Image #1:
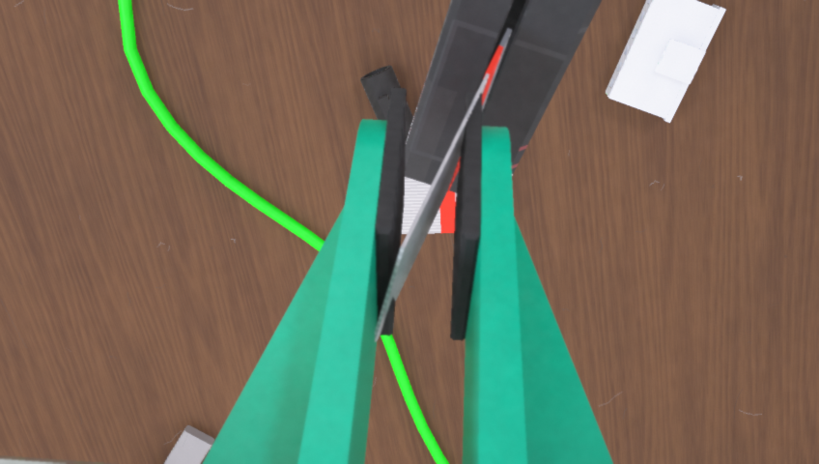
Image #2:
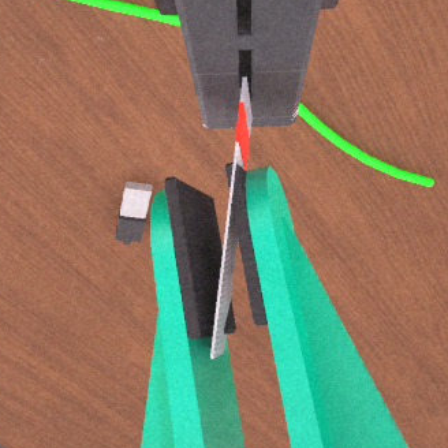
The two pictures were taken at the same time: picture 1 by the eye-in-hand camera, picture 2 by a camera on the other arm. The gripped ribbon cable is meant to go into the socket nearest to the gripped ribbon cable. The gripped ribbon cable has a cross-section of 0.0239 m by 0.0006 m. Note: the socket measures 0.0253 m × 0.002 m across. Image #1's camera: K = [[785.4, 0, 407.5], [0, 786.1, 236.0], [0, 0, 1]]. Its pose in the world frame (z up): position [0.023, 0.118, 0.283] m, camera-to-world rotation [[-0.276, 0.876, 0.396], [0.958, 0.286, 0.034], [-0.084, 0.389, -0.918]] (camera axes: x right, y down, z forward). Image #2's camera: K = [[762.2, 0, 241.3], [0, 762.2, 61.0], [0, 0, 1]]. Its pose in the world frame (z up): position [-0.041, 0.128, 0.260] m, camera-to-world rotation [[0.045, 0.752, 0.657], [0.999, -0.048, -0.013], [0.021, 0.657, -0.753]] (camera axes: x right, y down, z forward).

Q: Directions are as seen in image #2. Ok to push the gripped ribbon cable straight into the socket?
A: Not yet. Tilt the gripped ribbon cable's back end 9° right, pivoting on its tip. Turn it 2° clockwise, as seen from its back end. Move the gripped ribbon cable 6 mm towards the camera. Then slide it straight in.
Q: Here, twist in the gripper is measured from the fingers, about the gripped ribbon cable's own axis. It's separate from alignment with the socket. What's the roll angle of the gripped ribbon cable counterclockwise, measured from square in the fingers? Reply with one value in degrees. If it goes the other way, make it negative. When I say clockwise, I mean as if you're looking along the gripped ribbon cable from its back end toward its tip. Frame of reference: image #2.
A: -10
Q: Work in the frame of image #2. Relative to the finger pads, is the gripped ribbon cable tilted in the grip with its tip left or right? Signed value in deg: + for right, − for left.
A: 17
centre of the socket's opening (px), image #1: (500, 52)
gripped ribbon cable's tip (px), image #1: (486, 93)
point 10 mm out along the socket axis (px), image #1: (489, 100)
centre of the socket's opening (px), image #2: (245, 78)
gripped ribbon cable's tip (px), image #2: (247, 99)
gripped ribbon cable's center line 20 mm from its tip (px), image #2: (233, 220)
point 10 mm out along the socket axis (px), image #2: (248, 139)
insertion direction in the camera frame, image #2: [-0.04, -0.94, 0.33]
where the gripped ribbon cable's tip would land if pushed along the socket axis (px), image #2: (247, 89)
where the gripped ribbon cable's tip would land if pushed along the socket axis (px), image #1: (488, 86)
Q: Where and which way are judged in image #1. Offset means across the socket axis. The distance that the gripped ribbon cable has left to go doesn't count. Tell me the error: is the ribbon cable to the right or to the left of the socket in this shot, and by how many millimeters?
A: To the left, 1 millimeter
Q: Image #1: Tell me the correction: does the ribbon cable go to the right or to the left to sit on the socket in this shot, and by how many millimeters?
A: To the right, 1 millimeter
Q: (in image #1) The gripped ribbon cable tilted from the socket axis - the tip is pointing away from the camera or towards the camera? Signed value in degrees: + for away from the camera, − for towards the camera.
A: 0
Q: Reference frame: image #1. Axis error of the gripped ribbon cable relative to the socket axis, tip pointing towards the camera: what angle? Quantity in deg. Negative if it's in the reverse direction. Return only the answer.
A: 0
